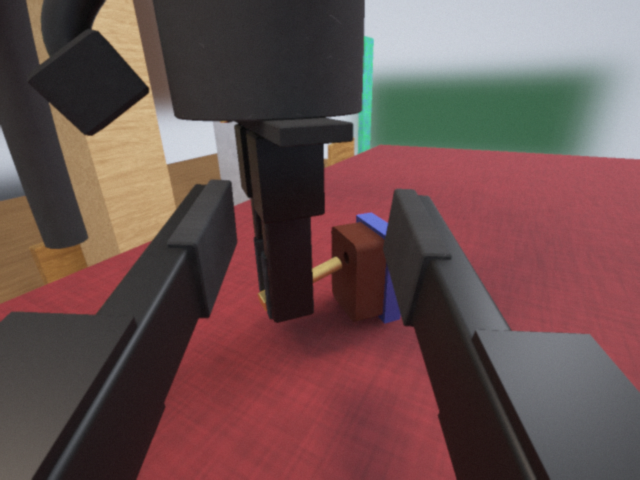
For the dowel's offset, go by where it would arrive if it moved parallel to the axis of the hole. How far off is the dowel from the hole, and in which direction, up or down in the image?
2 mm down
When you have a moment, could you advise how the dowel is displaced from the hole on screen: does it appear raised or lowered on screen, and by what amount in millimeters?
Lowered, 2 mm
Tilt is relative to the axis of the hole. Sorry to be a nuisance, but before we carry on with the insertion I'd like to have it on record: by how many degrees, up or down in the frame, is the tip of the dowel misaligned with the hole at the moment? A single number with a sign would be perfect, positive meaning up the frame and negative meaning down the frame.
+15°
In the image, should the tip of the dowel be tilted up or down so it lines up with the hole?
down
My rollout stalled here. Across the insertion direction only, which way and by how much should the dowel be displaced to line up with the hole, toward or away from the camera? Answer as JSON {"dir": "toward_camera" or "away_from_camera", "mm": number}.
{"dir": "away_from_camera", "mm": 3}
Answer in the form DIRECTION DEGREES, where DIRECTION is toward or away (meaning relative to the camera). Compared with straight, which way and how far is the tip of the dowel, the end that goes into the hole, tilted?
away 4
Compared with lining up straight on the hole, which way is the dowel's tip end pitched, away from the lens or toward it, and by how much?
Away from the lens, 4°
